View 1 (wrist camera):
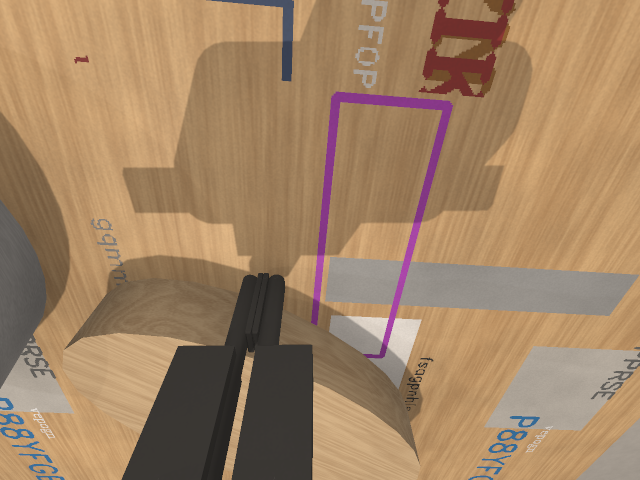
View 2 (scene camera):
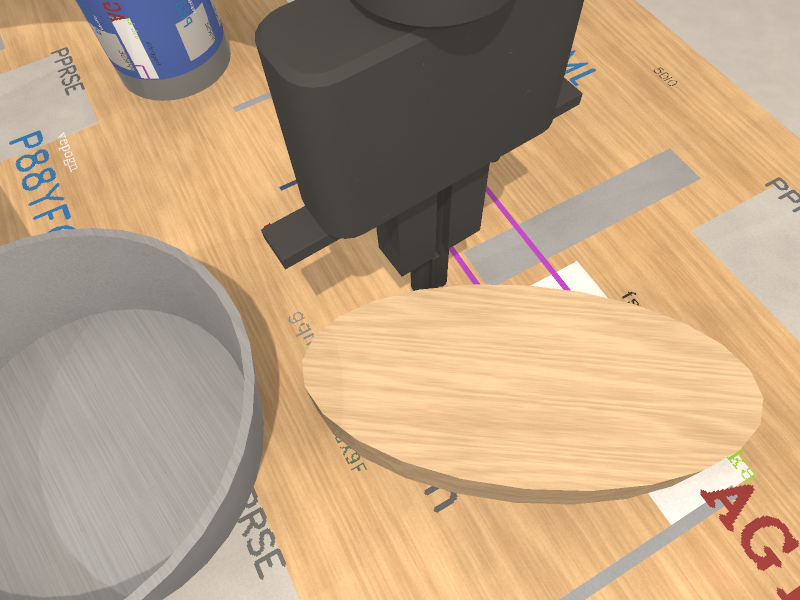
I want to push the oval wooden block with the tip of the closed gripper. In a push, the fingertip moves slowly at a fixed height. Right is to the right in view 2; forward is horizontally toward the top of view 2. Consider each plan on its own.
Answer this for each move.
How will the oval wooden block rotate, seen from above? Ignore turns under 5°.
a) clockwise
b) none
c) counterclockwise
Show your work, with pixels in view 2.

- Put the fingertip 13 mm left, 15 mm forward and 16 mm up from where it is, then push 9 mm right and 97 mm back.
Center of mass: (520, 391)
Path: (398, 236) to (423, 456)
Looking along the push, its line passes 41 mm right of the center of mass.
Pushing on the right turns it counterclockwise.
Answer: c

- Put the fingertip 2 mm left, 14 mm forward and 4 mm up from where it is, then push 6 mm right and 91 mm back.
Center of mass: (520, 391)
Path: (423, 253) to (442, 452)
Looking along the push, its line passes 33 mm right of the center of mass.
Pushing on the right turns it counterclockwise.
Answer: c
